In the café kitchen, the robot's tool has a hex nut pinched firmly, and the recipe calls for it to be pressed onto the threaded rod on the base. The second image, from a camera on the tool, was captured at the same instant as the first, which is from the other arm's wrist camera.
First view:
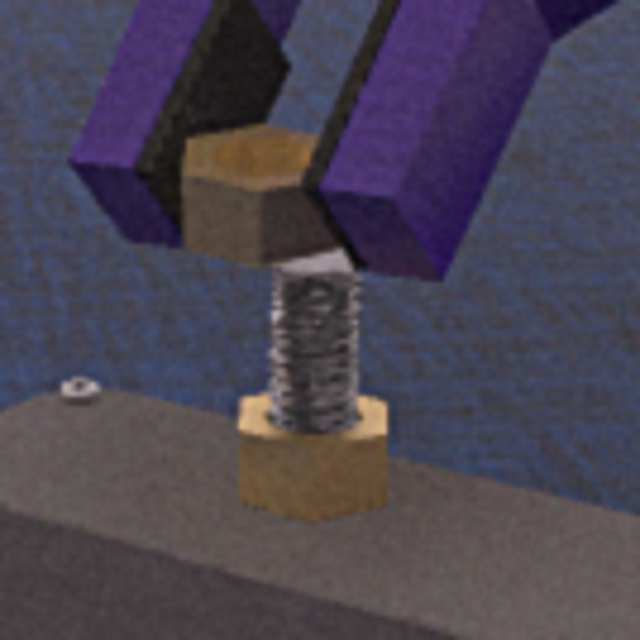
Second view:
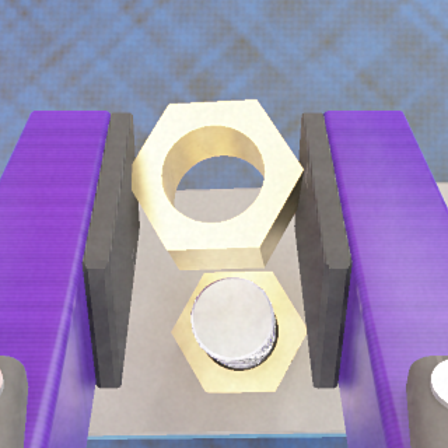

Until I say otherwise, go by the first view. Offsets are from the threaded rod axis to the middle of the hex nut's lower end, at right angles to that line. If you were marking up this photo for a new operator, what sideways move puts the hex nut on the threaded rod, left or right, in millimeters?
Right, 6 mm

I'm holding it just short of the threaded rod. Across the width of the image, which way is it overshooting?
To the left.

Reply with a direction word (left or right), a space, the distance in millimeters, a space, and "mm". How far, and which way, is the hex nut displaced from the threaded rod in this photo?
left 6 mm

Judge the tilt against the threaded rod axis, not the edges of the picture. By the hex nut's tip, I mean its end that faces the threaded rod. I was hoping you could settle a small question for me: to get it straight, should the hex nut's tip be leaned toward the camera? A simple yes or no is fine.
Yes

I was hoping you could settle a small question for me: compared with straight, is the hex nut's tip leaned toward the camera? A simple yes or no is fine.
No

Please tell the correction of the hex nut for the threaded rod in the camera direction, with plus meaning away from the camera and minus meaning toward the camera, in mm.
+11 mm

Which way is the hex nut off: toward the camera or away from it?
Toward the camera, 11 mm.

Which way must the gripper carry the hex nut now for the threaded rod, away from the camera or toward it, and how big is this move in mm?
Away from the camera, 11 mm.
